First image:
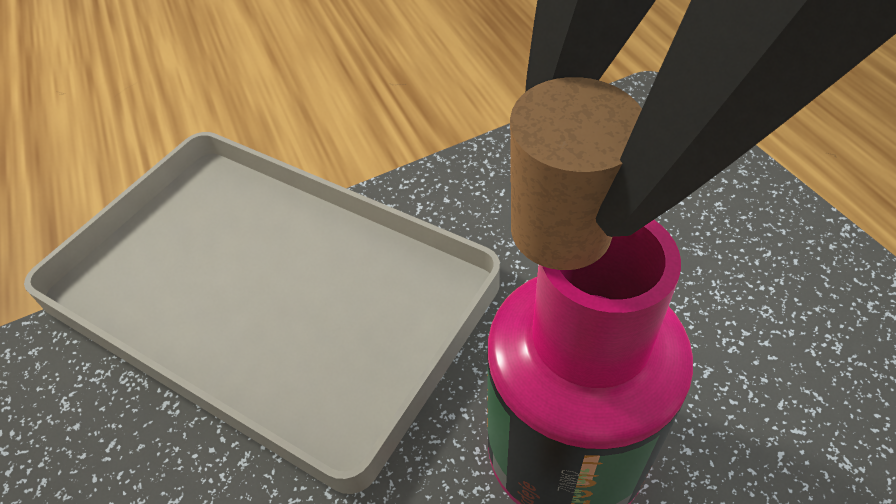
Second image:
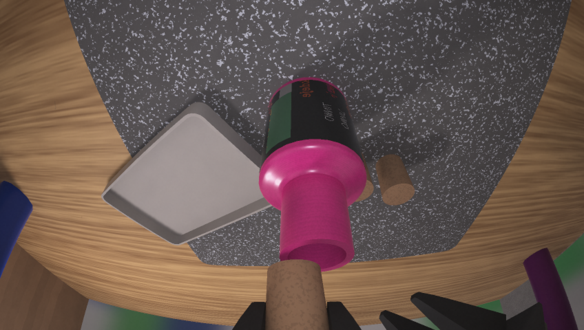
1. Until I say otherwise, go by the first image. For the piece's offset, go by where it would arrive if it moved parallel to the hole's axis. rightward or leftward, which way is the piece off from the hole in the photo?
leftward
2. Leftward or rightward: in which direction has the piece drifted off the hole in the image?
Leftward
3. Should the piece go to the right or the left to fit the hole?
It should go to the right.
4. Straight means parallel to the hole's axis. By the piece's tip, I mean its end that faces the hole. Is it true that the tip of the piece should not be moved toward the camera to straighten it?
No
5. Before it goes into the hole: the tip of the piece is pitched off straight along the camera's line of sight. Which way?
Away from the lens
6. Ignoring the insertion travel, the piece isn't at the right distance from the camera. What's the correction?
Bring it closer to the camera.
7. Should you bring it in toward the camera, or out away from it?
In toward the camera
